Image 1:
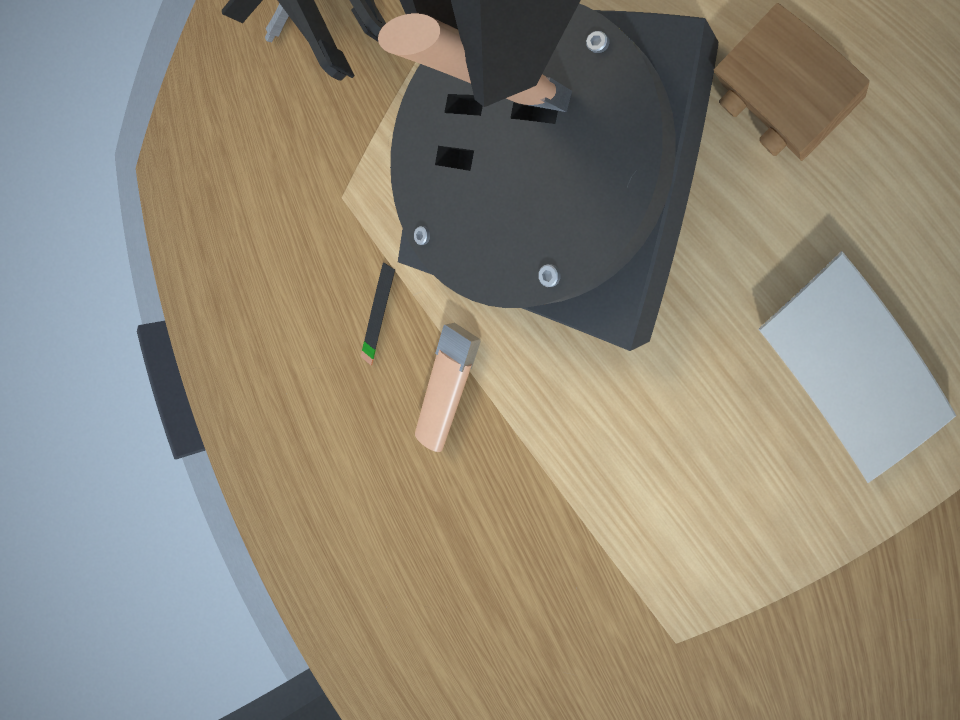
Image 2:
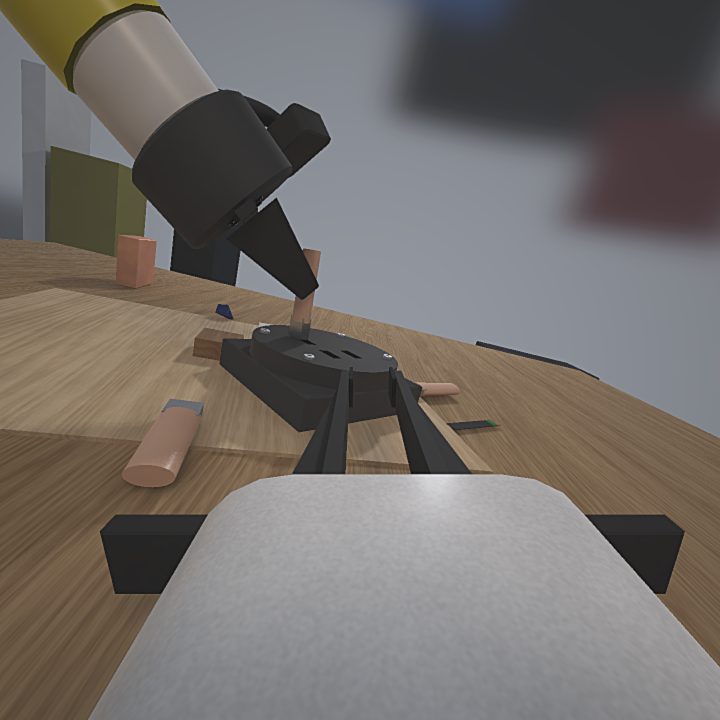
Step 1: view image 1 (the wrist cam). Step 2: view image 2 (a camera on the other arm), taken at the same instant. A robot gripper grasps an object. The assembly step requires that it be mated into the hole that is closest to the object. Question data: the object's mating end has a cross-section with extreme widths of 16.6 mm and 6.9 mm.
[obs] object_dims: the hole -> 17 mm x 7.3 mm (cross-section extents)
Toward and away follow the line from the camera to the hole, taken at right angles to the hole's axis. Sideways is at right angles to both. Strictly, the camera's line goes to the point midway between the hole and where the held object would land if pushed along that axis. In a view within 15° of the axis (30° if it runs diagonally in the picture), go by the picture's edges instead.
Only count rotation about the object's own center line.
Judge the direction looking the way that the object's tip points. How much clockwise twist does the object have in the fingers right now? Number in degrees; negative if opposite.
-25
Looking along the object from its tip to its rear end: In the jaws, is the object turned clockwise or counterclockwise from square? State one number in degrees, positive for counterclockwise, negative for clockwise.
-25
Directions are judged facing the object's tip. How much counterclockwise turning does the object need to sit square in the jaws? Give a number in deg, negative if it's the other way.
+25
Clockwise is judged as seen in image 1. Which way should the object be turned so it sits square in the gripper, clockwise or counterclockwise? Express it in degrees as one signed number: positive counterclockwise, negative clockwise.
-25
